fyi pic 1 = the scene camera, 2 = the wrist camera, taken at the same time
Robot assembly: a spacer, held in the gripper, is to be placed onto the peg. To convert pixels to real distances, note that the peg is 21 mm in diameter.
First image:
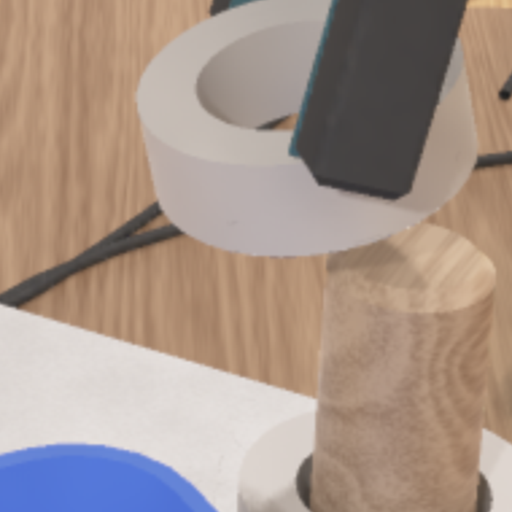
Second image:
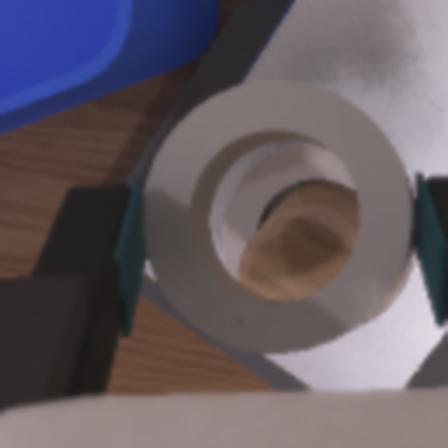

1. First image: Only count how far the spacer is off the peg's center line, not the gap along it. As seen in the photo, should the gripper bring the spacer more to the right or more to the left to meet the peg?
It should bring it more to the right.

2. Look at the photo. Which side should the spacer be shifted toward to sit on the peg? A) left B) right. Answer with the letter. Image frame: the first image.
B

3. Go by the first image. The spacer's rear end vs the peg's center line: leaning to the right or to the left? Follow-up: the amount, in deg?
12° left

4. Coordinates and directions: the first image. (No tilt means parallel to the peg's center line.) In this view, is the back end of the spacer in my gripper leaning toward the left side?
Yes

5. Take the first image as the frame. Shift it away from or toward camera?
Away

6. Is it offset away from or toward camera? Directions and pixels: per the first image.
Toward

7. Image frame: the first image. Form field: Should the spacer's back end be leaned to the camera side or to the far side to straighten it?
The back end should be leaned 5° to the far side.

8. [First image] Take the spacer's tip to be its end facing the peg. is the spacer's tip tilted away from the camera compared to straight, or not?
yes
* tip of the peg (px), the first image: (411, 254)
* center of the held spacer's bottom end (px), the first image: (315, 164)
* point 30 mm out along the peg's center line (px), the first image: (428, 37)
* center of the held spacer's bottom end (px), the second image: (288, 220)
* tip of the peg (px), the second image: (296, 280)
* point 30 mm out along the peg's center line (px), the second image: (270, 329)
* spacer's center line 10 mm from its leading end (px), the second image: (276, 217)
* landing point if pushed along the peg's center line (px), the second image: (298, 206)
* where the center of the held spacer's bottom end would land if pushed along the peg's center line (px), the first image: (309, 256)
